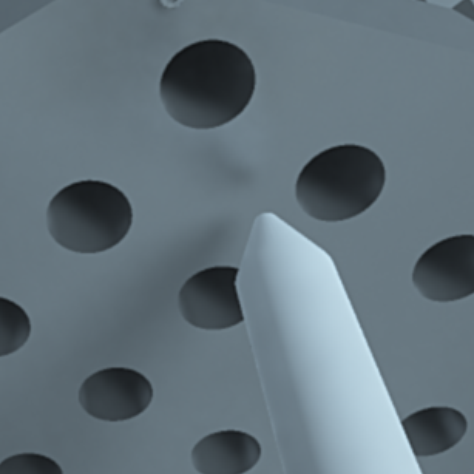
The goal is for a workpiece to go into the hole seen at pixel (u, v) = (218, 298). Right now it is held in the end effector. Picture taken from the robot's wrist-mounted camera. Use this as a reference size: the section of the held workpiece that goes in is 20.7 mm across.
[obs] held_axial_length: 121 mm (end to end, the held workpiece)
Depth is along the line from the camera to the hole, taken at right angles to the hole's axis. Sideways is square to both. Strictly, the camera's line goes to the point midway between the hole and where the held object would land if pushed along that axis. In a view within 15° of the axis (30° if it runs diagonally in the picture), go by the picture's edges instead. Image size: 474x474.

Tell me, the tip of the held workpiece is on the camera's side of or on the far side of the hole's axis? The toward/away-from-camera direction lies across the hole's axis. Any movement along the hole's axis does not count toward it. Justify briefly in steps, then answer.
Tip at (265, 221), hole at (218, 298)
Gap along the axis ≈ 11.0 mm
Pushed straight in, it lands at (253, 197)
Its miss has a component of 83.2 px towards the camera
Scale that way ≈ 3.11 px/mm
Offset = 83.2 / 3.11 = 26.8 mm
Answer: camera's side
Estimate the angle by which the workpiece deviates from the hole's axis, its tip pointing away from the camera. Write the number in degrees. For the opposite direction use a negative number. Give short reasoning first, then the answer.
If it were straight, the workpiece would be seen about 36° from end-on
It's seen about 43° from end-on
Its tail end leans 43 - 36 = 7° away from the camera, so its tip points towards the camera
Answer: -7
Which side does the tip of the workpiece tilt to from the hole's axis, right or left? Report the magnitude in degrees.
5° right
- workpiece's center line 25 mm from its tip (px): (292, 300)
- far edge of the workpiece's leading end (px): (268, 228)
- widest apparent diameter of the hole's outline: 82 px
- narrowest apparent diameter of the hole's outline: 62 px
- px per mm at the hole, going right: 3.8
